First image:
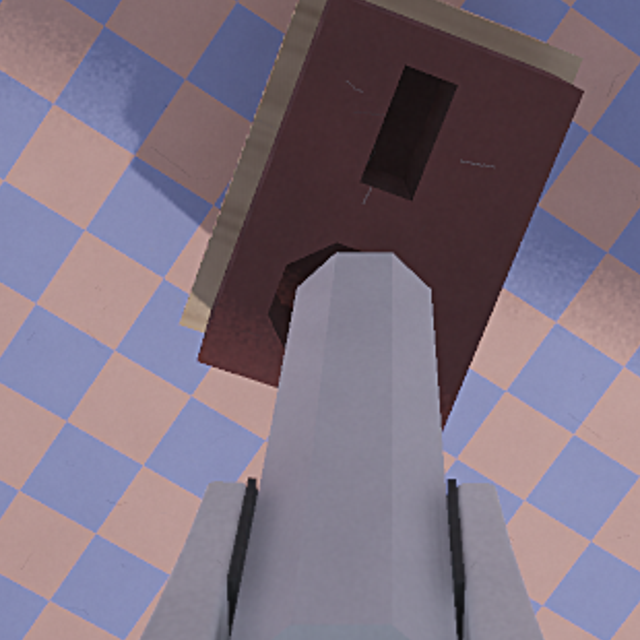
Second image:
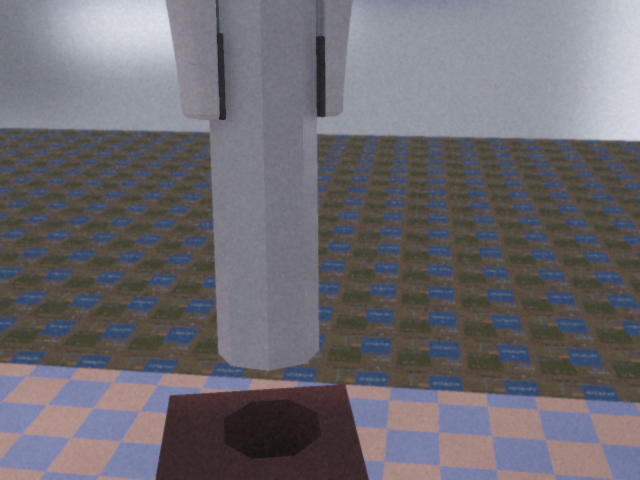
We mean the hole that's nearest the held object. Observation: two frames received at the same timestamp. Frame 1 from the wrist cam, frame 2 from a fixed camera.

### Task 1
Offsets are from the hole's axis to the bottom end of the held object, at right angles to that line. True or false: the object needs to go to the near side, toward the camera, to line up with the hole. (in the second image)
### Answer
False
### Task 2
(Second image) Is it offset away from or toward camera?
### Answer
Toward
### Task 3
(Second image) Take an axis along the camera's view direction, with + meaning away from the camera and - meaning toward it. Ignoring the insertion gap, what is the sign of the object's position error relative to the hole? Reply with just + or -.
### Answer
-
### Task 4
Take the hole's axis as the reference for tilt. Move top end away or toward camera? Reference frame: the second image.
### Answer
toward
